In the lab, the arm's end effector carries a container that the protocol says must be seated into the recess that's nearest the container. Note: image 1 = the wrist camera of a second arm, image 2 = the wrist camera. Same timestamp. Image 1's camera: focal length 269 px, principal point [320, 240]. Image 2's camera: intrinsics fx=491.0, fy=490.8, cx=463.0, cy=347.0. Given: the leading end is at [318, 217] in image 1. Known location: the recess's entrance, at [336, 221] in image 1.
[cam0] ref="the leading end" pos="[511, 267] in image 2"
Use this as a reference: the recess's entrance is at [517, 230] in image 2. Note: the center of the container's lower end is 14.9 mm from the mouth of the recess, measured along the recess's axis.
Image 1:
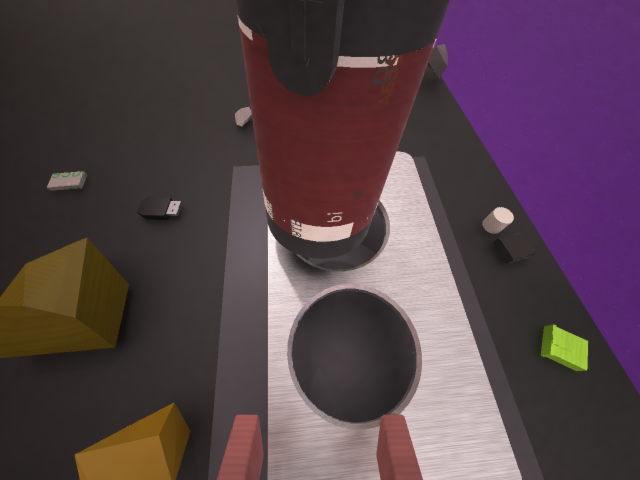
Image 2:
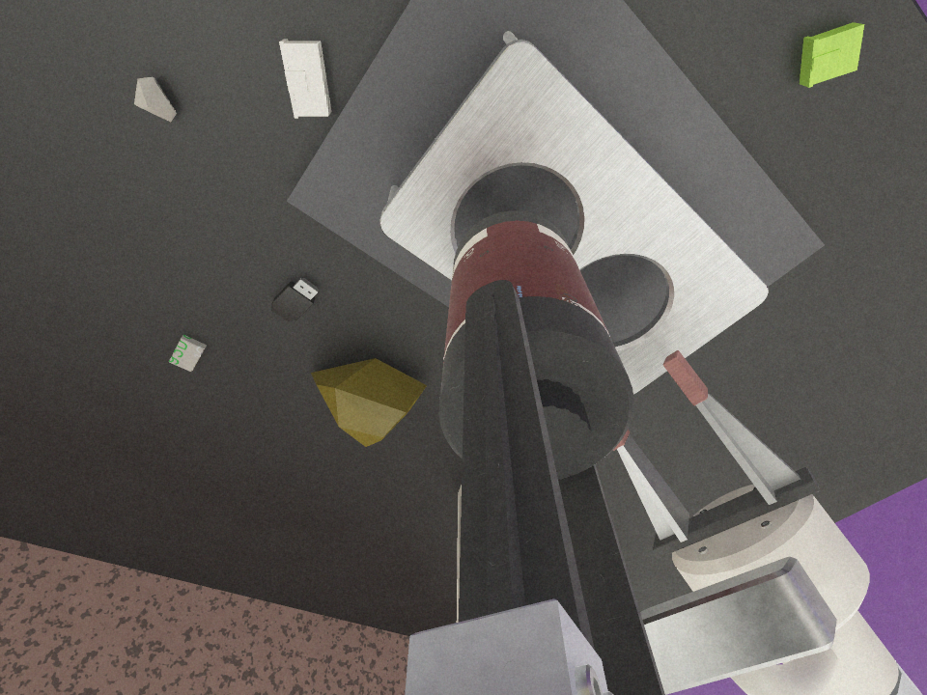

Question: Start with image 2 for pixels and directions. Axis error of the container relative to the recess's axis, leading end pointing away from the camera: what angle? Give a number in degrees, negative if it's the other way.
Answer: 8
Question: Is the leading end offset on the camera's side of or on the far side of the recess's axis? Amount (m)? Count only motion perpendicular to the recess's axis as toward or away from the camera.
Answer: far side, 0.011 m
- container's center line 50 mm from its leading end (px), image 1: [326, 141]
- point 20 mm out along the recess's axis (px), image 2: [522, 249]
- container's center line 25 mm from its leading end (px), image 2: [515, 288]
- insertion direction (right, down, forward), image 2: [-0.03, -0.63, 0.78]
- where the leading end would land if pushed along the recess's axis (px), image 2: [508, 253]
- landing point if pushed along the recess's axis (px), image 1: [318, 230]
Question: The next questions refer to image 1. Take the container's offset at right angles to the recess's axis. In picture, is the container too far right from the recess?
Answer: No
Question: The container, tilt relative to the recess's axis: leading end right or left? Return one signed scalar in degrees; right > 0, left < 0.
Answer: -2
